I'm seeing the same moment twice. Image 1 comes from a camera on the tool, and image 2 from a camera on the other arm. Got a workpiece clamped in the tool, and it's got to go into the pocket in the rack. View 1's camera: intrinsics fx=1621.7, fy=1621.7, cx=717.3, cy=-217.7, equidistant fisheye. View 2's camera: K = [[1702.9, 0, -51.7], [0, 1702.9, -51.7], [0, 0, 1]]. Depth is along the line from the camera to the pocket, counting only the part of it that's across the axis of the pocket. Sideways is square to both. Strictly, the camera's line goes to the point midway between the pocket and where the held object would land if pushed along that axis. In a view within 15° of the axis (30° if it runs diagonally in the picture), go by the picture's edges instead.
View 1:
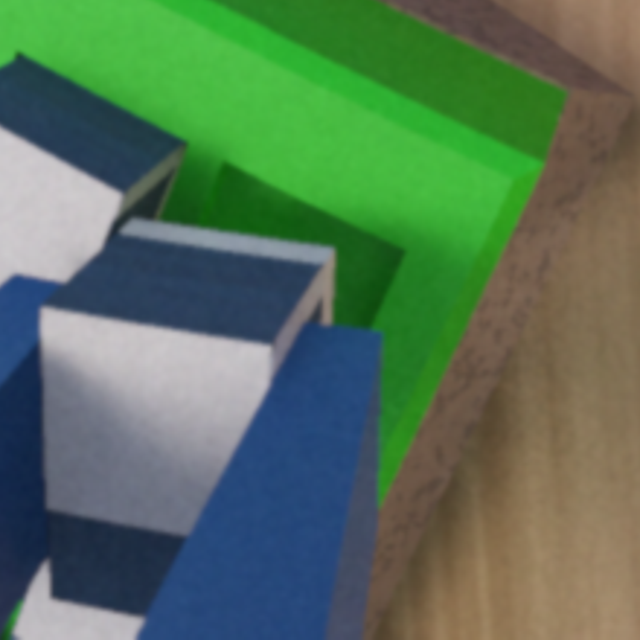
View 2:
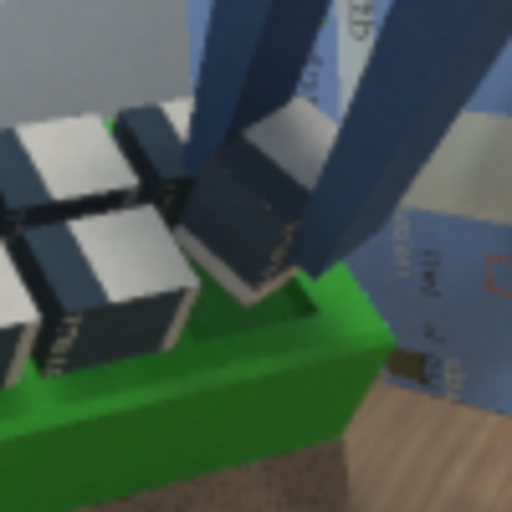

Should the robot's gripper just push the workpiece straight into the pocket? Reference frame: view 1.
No. Roll the workpiece 20° clockwise, as seen from its back end. Then push it straight in.
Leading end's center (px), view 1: (229, 370)
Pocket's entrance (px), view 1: (262, 324)
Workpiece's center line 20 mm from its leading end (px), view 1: (155, 478)
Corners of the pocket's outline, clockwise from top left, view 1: (223, 159), (407, 250), (303, 477), (128, 390)
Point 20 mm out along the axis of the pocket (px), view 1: (198, 416)
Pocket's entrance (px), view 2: (233, 286)
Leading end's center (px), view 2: (255, 241)
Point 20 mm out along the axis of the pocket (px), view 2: (270, 206)
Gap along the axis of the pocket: 11.3 mm
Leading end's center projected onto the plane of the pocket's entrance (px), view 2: (234, 286)
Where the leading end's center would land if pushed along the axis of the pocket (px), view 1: (263, 321)
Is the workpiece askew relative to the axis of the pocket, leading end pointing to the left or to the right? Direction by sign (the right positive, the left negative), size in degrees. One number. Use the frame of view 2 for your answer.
0
